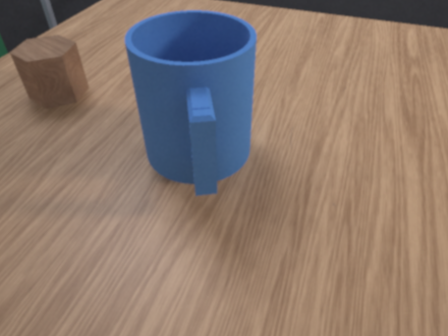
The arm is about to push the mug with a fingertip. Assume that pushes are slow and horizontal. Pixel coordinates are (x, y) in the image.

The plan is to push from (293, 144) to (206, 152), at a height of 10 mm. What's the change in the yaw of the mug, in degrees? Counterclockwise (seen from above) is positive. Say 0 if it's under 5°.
-17

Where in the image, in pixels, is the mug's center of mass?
(196, 110)

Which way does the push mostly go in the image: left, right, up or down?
left
